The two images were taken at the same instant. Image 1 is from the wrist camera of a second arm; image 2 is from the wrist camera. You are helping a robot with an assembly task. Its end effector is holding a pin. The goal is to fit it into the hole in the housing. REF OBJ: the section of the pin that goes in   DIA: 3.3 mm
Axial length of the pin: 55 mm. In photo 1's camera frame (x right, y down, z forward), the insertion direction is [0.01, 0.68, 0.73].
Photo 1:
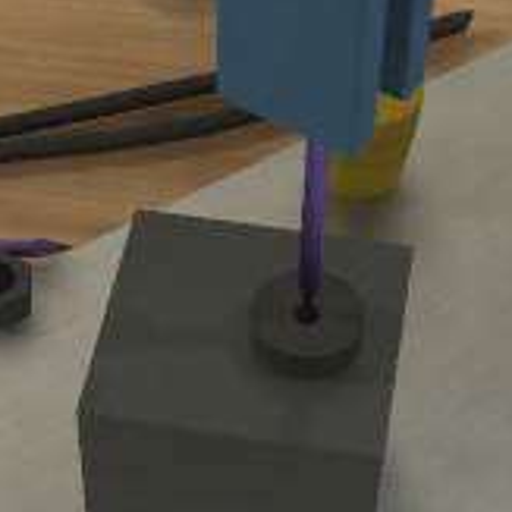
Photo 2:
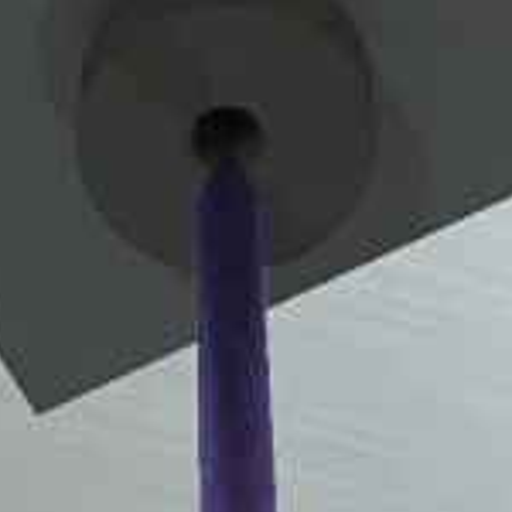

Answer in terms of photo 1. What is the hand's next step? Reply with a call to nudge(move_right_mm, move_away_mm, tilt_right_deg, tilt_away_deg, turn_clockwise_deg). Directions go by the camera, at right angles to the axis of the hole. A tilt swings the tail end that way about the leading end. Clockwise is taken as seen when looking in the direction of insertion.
nudge(0.1, 0.0, 0, 0, 0)
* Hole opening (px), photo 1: (307, 312)
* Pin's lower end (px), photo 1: (307, 306)
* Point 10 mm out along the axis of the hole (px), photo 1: (310, 265)
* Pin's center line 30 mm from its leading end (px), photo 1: (318, 155)
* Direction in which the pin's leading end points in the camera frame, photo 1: [0.01, 0.68, 0.73]
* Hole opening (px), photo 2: (227, 142)
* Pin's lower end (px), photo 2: (226, 154)
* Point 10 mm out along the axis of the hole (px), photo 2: (229, 252)
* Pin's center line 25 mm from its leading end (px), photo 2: (237, 472)
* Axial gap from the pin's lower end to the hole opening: 1.3 mm
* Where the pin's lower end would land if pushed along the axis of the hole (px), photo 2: (226, 141)
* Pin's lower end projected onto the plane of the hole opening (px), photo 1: (306, 312)
